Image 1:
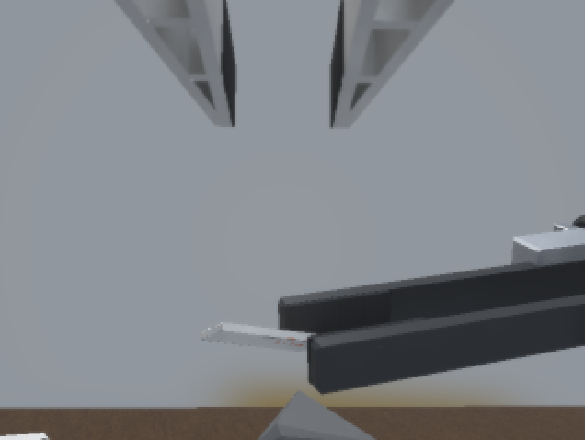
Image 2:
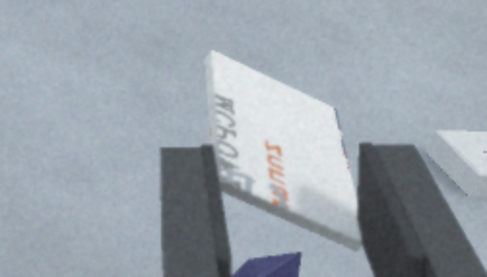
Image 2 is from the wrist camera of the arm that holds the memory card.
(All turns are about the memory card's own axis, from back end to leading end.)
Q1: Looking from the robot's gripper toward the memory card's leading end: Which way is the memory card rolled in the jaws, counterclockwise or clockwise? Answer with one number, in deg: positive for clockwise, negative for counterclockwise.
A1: 30

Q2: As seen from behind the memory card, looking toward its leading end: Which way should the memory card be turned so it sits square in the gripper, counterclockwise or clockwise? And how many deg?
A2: 30° counterclockwise

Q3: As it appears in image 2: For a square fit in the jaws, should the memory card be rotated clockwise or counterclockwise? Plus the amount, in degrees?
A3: 30° counterclockwise
